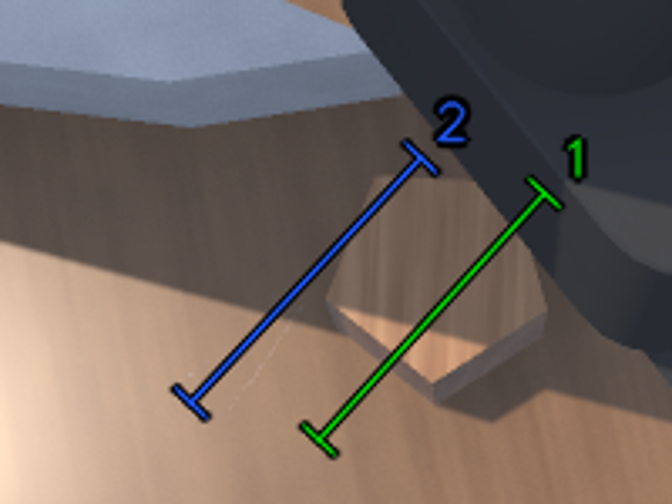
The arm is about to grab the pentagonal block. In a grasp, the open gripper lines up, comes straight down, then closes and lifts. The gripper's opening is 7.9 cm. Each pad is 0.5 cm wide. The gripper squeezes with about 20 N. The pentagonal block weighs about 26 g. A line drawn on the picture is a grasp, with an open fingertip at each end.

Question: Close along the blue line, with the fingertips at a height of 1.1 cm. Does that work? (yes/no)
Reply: no
